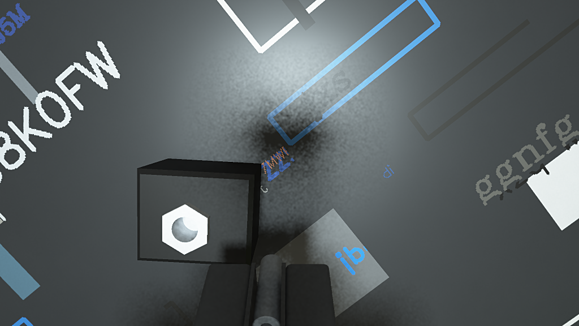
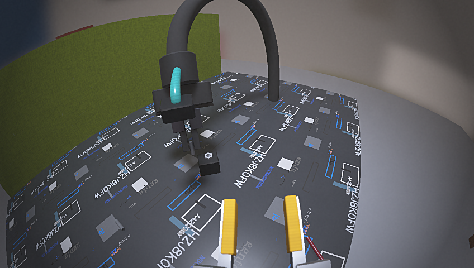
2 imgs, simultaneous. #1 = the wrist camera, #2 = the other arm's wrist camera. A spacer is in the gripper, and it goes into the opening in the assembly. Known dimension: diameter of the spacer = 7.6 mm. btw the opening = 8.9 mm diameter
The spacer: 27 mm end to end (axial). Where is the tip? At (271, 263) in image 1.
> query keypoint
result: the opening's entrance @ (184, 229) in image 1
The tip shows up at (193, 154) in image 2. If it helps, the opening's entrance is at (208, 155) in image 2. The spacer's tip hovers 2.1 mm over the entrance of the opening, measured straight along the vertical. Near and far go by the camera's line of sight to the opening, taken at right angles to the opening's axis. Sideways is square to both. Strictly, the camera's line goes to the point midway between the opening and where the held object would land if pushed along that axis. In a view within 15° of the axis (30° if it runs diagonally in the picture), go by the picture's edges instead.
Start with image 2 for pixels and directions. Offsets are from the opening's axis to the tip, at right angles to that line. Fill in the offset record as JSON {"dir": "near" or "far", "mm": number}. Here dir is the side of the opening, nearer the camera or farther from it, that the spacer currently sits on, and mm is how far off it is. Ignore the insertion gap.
{"dir": "far", "mm": 10.8}
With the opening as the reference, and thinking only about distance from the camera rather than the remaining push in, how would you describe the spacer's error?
Further from the camera than the target
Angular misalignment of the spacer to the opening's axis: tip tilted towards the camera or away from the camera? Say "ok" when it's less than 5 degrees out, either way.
towards
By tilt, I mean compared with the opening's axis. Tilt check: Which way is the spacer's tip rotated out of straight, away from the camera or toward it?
The tip is rotated 14° toward the camera.
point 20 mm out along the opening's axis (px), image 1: (163, 252)
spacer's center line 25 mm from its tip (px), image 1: (266, 323)
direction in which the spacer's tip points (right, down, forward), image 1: [0.01, -0.37, 0.93]
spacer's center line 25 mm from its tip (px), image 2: (190, 142)
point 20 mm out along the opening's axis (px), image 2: (207, 147)
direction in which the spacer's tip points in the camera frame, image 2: [0.09, 0.93, 0.35]
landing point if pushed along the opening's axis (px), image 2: (193, 154)
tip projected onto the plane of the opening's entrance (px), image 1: (272, 261)
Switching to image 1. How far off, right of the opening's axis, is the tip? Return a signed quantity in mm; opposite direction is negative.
31.0
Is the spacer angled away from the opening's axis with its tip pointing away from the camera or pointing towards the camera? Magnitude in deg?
towards, 13 degrees
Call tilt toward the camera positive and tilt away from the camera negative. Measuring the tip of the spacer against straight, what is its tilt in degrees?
+13°
